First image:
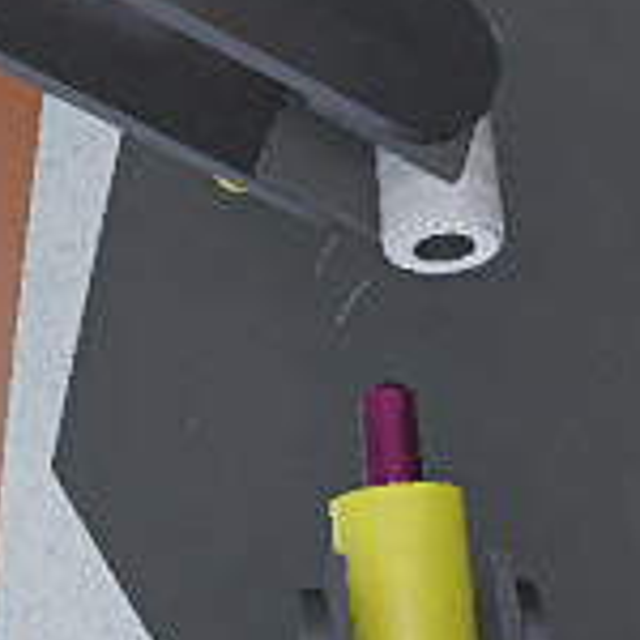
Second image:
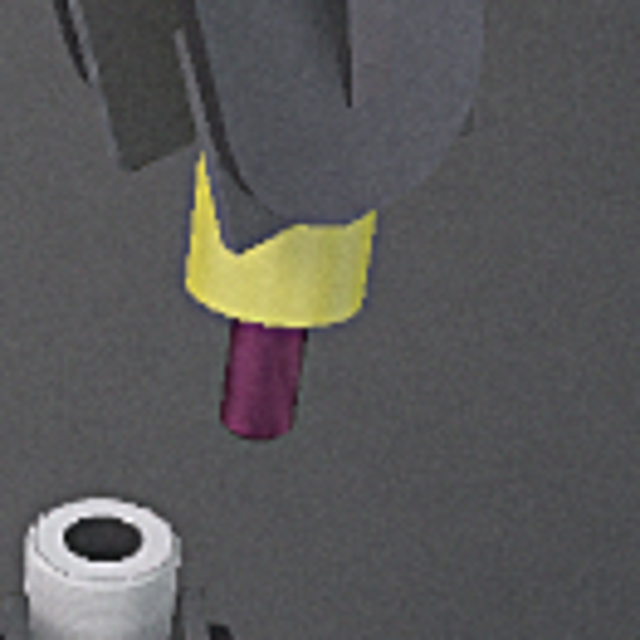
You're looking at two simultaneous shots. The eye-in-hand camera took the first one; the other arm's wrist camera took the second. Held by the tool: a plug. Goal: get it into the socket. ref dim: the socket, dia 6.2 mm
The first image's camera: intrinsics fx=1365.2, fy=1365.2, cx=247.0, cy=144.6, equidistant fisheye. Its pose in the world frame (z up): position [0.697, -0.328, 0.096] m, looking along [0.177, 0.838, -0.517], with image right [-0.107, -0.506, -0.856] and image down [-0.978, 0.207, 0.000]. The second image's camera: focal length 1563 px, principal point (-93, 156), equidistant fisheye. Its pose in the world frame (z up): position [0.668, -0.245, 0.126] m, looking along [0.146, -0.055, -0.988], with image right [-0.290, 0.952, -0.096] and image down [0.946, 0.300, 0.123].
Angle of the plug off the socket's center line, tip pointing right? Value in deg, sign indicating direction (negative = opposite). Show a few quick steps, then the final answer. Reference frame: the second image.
Tip at (255, 429)
10 mm back along its center line: (272, 303)
If it were straight, that would be at (268, 307)
The difference has a component of 4.8 px right
At about 14.21 px/mm, that's 4.8 / 14.21 = 0.3 mm
Its tail end leans asin(0.3 / 10) = 2° that way, so its tip points left
Final answer: -2
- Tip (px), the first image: (385, 388)
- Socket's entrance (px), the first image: (444, 248)
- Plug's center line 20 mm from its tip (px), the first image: (405, 591)
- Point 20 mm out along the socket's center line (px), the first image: (461, 448)
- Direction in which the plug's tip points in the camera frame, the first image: [-0.06, -0.89, 0.46]
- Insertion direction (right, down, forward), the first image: [-0.01, -0.85, 0.52]
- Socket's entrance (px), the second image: (103, 538)
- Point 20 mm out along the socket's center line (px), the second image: (117, 306)
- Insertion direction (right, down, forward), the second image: [0.01, 0.93, 0.38]
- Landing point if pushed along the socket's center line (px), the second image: (240, 547)
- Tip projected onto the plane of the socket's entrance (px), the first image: (379, 289)
